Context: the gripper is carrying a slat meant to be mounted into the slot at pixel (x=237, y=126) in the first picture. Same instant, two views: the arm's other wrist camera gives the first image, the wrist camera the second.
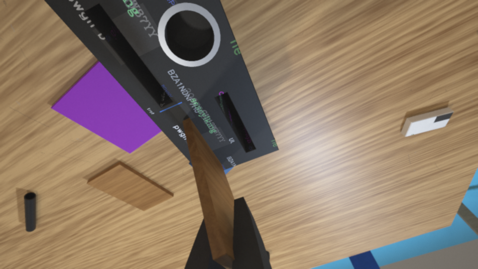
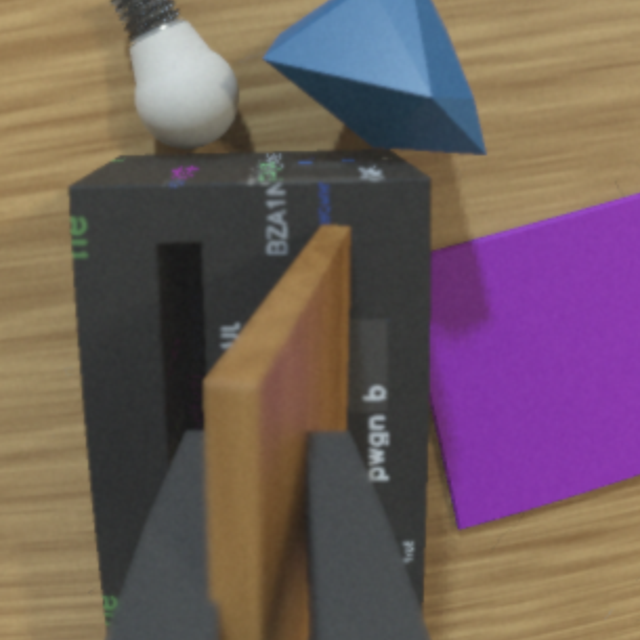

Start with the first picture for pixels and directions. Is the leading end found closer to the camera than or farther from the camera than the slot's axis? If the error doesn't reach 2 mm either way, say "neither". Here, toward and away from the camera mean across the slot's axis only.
Farther
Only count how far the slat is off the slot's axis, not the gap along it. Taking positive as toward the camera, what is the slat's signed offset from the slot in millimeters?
-10.5 mm
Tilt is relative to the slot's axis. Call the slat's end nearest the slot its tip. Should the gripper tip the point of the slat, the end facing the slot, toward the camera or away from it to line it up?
Toward the camera
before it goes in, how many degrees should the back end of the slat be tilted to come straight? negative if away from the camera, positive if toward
-3°
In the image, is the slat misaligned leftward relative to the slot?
Yes
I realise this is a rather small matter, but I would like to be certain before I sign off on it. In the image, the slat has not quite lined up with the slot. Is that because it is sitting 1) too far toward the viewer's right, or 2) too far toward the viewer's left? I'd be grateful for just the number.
2
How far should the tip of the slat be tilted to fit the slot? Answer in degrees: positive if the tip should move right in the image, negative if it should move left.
+10°
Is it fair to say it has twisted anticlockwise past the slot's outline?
No
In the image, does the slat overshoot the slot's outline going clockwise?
Yes.
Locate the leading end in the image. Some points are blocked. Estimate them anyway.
[204, 145]
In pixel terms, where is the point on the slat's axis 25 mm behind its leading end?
[214, 177]
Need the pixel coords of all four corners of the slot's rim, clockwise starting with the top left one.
[214, 97], [227, 92], [255, 149], [246, 152]
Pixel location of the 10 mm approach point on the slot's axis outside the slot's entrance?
[240, 138]
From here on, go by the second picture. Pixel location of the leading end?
[334, 365]
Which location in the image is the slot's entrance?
[185, 388]
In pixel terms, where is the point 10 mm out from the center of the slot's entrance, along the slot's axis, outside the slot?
[179, 412]
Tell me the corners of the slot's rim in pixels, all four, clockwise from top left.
[157, 244], [201, 243], [214, 519], [173, 520]
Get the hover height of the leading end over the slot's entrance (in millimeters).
0.6
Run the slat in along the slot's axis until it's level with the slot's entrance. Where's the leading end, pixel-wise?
[333, 364]
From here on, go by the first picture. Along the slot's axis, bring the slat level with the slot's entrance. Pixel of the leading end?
[204, 144]
